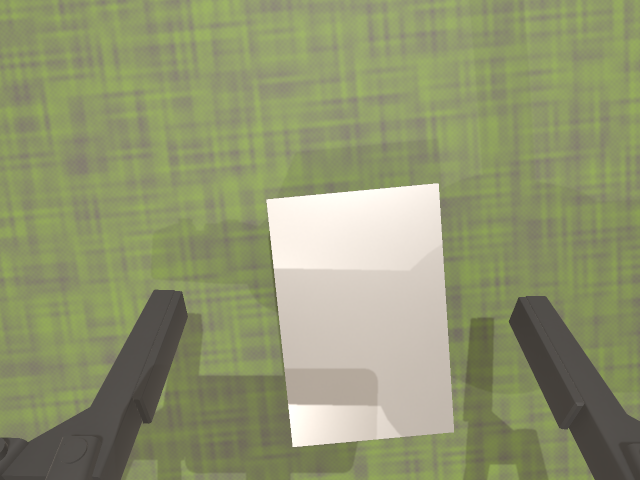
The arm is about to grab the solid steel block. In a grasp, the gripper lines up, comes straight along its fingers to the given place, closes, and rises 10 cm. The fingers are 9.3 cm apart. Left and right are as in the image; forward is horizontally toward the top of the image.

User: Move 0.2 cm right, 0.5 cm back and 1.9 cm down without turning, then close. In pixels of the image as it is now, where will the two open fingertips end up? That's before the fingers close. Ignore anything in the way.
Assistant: (209, 303) and (490, 308)

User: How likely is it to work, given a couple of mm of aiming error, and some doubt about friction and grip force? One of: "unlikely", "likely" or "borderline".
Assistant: likely

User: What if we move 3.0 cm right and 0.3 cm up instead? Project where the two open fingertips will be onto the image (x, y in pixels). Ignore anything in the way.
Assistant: (292, 306) and (627, 311)
